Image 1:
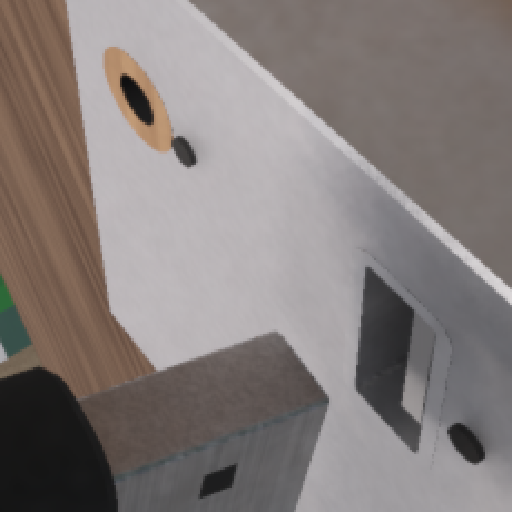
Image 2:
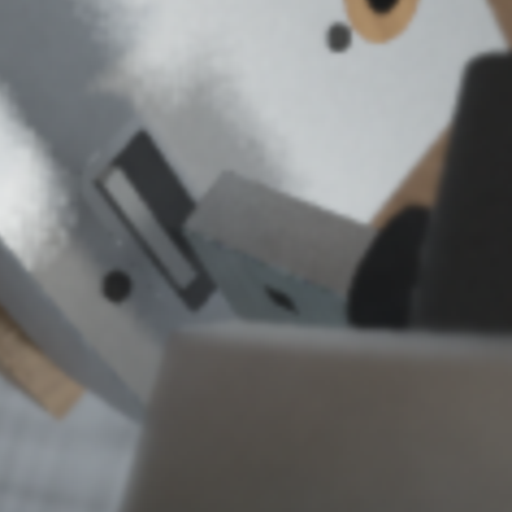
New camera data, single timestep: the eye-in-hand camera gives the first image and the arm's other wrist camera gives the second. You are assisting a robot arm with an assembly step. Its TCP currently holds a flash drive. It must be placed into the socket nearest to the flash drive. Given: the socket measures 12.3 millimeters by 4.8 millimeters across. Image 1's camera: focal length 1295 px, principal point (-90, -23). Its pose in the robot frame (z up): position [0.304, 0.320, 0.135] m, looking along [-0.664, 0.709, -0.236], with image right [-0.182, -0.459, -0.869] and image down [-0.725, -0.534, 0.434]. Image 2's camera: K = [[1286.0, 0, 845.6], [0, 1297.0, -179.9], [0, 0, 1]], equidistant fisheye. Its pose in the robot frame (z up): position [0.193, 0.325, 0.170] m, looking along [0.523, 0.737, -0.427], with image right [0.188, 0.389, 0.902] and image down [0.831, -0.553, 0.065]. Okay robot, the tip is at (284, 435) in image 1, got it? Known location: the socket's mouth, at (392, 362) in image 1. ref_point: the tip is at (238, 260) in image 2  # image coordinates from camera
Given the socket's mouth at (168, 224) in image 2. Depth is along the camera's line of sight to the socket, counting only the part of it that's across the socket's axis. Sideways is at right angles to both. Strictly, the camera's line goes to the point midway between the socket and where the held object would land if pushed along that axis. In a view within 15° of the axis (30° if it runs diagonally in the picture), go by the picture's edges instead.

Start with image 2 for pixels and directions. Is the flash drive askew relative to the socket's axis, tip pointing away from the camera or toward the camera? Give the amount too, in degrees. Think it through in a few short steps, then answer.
If it were straight, the flash drive would be seen about 42° from end-on
It's seen about 56° from end-on
Its back end leans 56 - 42 = 14° away from the camera, so its tip points toward the camera
So: Toward, 14°
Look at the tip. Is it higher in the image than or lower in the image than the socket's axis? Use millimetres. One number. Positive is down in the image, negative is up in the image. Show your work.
Tip at (238, 260), socket at (168, 224)
Gap along the axis ≈ 7.1 mm
Pushed straight in, it lands at (166, 226)
Its miss has a component of 1.8 px down in the image
Scale that way ≈ 16.19 px/mm
Offset = 1.8 / 16.19 = 0.1 mm
So: +0.1
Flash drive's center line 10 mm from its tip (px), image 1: (108, 501)
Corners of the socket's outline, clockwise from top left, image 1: (366, 262), (437, 331), (417, 456), (355, 388)
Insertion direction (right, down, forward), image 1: [0.87, -0.43, 0.24]
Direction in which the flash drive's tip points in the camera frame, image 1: [0.93, -0.22, 0.29]
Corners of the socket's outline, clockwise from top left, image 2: (143, 125), (238, 262), (193, 316), (90, 181)
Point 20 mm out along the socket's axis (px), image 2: (397, 328)
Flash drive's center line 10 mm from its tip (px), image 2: (381, 320)
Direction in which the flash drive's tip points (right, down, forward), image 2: [-0.96, -0.17, 0.23]
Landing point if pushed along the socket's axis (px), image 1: (394, 364)
